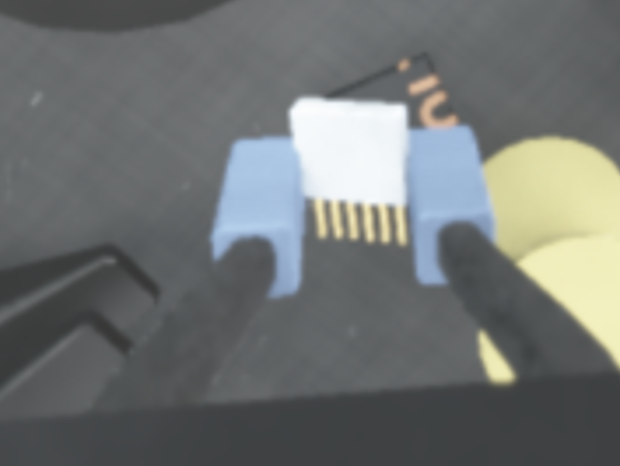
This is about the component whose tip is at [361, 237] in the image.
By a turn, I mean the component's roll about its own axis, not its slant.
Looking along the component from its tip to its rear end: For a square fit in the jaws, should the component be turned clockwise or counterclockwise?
Clockwise

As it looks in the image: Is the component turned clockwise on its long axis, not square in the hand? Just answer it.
Yes

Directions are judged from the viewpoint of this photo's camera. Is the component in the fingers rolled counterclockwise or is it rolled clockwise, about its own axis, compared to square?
Clockwise
